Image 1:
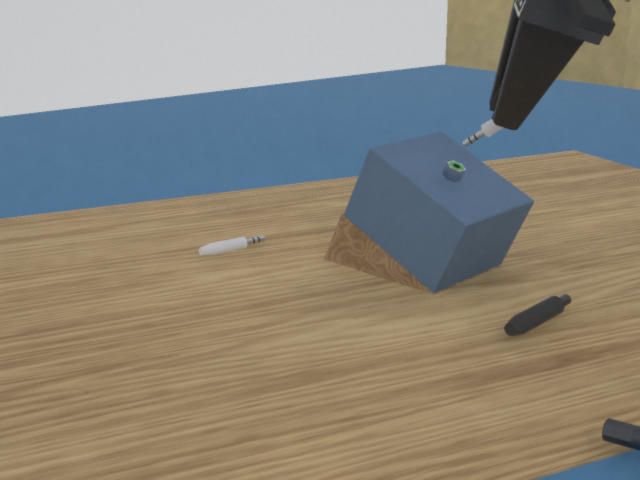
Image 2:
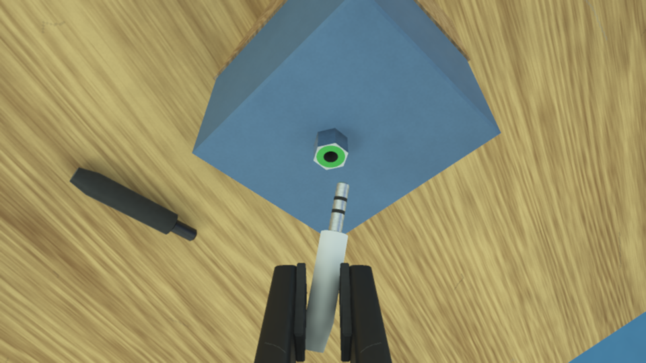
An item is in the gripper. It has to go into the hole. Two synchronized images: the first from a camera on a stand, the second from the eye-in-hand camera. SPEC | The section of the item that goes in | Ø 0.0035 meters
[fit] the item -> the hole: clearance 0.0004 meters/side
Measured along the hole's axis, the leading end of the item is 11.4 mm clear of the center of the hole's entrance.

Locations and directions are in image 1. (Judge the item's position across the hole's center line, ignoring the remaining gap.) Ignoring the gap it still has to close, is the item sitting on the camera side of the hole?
No

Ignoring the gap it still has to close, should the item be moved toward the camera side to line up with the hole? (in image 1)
Yes

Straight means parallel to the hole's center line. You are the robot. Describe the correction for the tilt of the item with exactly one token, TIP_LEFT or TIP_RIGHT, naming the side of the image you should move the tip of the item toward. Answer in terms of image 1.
TIP_RIGHT

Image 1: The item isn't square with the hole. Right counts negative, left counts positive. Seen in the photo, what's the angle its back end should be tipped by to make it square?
31°

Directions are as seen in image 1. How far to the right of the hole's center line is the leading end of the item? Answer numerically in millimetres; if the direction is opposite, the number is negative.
-1.2

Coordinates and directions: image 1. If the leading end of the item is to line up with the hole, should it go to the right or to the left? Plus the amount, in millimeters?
Right, 1.2 mm

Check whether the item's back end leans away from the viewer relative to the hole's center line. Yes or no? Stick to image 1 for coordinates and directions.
No

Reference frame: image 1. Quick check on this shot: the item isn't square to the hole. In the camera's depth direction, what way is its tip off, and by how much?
Away from the camera, 3°
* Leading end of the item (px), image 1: [463, 144]
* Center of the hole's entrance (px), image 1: [456, 166]
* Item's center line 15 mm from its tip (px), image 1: [487, 129]
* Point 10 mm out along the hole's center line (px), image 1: [463, 150]
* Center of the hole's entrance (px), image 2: [330, 156]
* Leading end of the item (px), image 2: [343, 183]
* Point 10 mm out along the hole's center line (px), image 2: [331, 180]
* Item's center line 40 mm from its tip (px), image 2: [316, 338]
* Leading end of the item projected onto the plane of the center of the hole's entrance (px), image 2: [342, 155]
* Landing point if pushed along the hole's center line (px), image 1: [455, 162]
